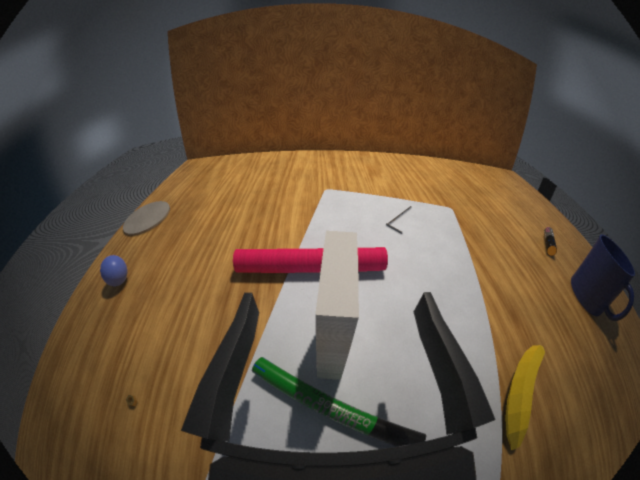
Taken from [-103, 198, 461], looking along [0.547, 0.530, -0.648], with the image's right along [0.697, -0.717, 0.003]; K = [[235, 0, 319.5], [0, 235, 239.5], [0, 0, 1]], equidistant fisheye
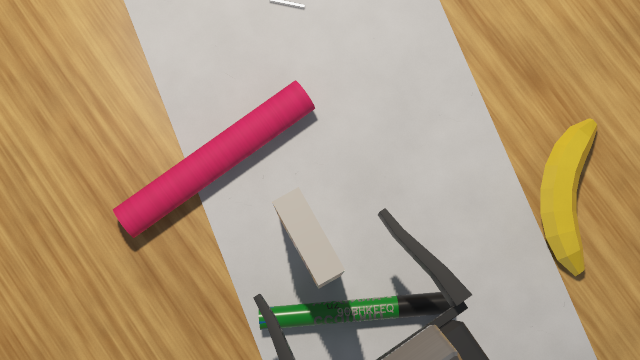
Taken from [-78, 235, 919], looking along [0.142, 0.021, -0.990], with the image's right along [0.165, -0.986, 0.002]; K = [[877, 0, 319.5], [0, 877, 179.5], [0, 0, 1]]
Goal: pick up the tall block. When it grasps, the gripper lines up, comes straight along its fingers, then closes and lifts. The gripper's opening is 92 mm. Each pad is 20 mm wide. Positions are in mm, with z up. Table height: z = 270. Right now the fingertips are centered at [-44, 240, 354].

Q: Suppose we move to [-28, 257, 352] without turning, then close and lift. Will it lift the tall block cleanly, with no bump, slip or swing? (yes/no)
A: yes

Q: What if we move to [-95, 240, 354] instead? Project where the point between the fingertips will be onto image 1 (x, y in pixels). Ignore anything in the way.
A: [265, 367]

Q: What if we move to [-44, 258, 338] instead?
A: [315, 302]

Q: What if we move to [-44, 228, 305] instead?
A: [347, 352]

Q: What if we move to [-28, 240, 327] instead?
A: [352, 313]

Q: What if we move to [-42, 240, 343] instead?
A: [339, 313]

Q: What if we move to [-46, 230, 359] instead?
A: [351, 312]

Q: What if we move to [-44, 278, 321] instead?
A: [296, 299]

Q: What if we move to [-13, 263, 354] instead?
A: [343, 256]
